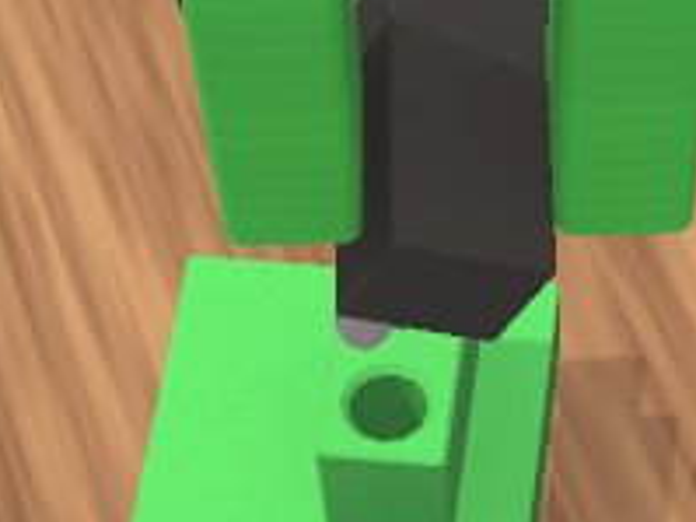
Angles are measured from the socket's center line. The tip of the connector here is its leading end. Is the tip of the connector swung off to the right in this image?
No.
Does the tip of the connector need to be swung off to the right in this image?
Yes.
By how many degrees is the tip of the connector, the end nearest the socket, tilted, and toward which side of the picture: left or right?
23° to the left
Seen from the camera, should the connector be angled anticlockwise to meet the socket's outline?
No
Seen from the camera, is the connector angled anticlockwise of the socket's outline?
Yes
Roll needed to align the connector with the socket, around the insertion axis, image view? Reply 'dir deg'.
cw 9
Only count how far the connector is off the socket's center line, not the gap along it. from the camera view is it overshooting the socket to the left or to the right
to the left
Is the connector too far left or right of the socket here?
left
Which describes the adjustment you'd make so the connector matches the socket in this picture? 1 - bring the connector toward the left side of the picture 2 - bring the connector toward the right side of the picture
2
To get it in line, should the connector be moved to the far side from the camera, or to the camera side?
To the far side from the camera, 1.1 mm.
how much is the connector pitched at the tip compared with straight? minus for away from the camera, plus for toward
-11°
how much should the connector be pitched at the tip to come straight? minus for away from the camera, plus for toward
+11°
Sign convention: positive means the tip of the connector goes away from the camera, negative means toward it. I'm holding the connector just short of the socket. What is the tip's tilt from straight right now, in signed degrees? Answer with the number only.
11
